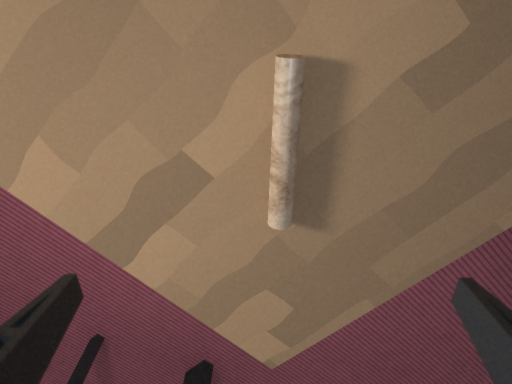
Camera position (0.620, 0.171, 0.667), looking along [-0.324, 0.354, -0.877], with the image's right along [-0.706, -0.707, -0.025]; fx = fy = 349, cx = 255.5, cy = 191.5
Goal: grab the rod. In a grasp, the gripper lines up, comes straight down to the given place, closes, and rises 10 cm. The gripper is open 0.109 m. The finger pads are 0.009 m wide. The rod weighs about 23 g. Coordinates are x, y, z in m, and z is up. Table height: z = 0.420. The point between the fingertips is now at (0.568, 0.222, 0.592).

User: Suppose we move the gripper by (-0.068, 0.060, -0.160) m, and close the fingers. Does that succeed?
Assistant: No

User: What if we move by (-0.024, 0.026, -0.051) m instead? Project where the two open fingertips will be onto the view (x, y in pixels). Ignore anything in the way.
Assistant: (145, 264) and (377, 266)

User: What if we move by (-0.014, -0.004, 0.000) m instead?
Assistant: (128, 304) and (492, 308)

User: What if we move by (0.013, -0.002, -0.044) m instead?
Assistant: (106, 185) and (386, 186)

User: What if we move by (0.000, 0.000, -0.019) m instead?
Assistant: (106, 245) and (427, 247)
